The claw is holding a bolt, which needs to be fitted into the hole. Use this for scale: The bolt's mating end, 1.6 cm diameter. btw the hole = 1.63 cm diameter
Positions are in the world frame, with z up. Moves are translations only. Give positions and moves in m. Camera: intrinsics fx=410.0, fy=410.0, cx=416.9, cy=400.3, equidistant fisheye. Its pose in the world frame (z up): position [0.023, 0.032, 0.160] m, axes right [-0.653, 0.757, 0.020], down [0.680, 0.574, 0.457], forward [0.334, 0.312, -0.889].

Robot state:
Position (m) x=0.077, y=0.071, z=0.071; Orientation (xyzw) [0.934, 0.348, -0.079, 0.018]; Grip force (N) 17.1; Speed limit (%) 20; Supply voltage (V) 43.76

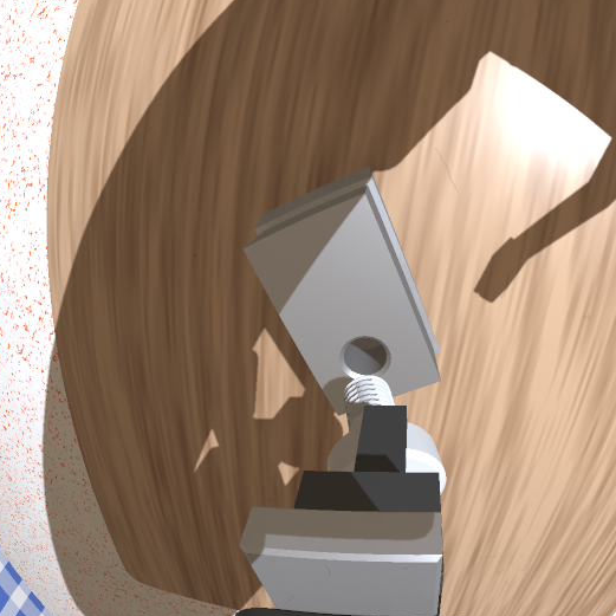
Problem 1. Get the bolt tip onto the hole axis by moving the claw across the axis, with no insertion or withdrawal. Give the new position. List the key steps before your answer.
Now at x=0.077, y=0.071, z=0.071
Move by x=0.000, y=-0.001, z=0.000
x: 0.077 + 0.000 = 0.077
y: 0.071 - 0.001 = 0.070
z: 0.071 + 0.000 = 0.071
Answer: x=0.077, y=0.070, z=0.071
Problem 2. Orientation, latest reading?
[0.934, 0.348, -0.079, 0.018]
